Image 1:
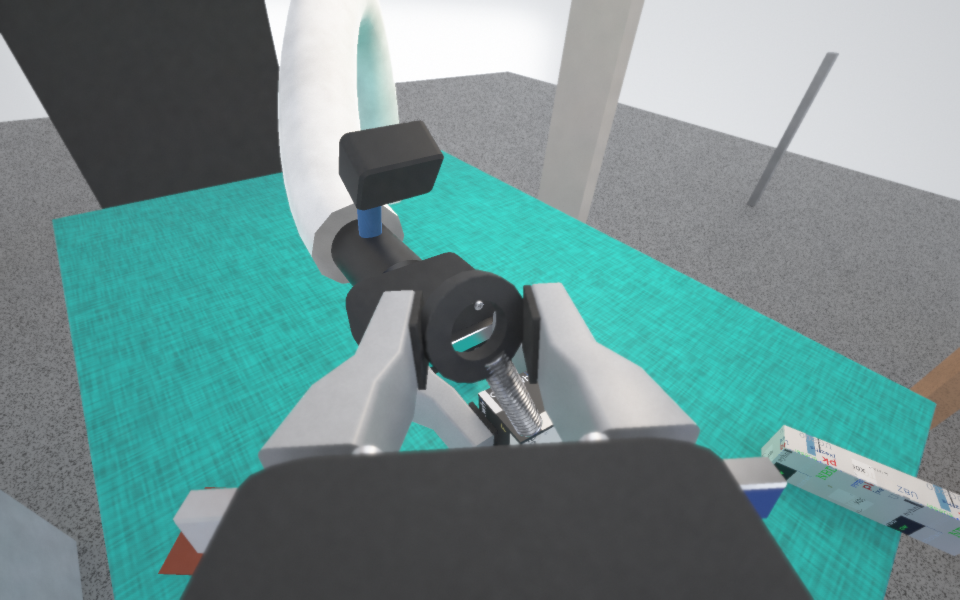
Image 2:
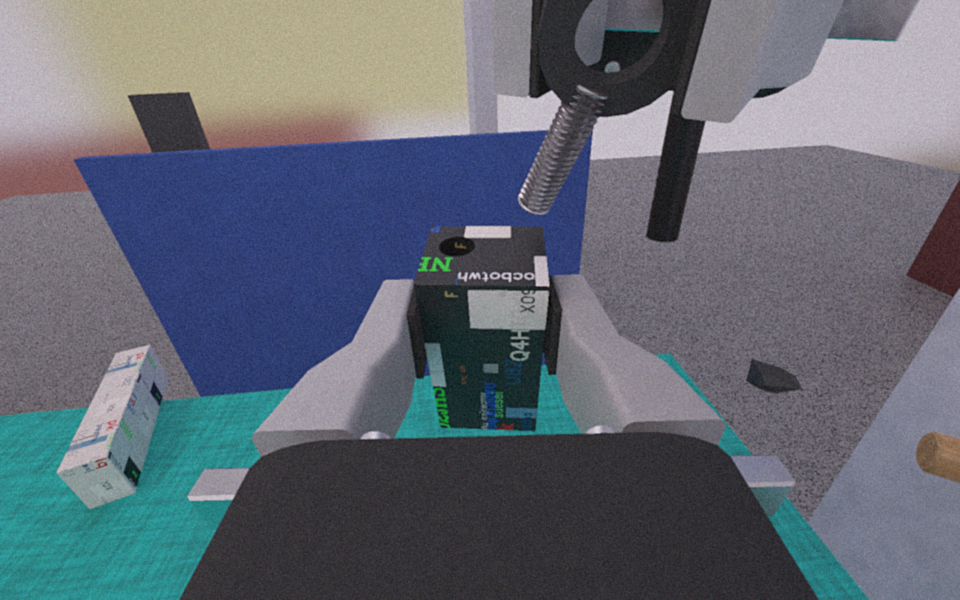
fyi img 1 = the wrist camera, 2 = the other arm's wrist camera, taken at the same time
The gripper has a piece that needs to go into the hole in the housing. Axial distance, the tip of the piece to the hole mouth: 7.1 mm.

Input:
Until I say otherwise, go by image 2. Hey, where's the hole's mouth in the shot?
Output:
(457, 246)

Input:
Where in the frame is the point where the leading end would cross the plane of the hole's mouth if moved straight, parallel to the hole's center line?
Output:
(532, 225)

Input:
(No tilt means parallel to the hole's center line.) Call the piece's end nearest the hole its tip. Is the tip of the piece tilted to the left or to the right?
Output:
The tip is tilted to the left.

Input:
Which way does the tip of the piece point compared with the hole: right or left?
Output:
Left

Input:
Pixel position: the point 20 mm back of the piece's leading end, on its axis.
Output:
(563, 142)

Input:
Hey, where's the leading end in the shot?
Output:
(533, 204)

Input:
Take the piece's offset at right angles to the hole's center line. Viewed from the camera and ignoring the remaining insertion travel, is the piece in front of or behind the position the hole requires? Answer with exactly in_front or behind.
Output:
behind

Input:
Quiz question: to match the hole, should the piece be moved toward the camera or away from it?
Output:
Toward it

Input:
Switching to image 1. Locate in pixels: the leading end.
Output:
(529, 425)

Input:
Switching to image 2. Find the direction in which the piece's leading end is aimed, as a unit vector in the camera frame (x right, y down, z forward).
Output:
[-0.28, 0.59, 0.76]

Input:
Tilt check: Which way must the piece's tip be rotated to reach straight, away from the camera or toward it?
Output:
The tip must be rotated 11° toward the camera.

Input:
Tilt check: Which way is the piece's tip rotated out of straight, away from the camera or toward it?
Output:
The tip is rotated 11° away from the camera.

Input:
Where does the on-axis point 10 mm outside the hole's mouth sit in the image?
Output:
(454, 214)

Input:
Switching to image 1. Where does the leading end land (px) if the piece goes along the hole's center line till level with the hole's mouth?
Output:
(528, 439)

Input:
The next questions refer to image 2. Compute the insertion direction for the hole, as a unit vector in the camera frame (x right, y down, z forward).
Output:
[0.04, 0.76, 0.65]

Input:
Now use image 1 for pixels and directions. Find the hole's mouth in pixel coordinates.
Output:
(554, 395)
